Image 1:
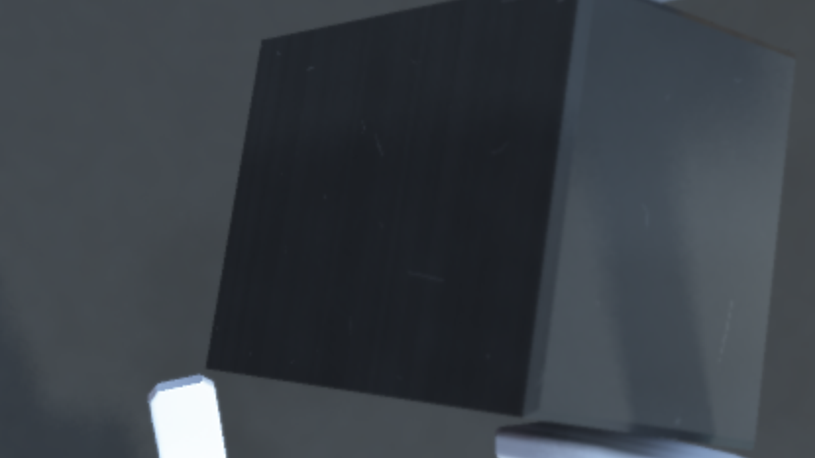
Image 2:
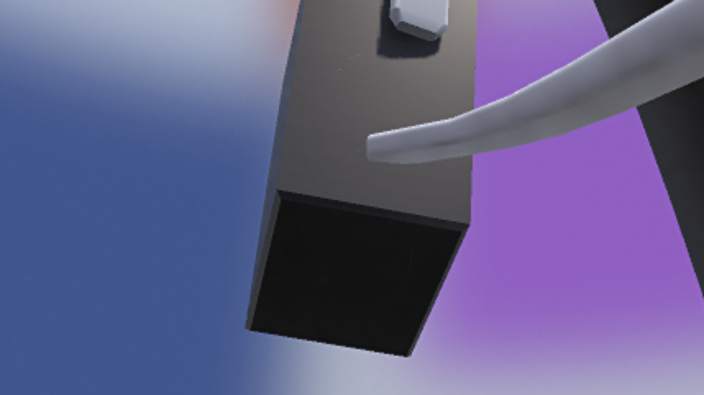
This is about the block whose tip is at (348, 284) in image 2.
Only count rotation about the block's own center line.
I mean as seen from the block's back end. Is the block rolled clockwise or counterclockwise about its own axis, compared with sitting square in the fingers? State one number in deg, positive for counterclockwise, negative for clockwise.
-11
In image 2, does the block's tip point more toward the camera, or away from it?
Toward
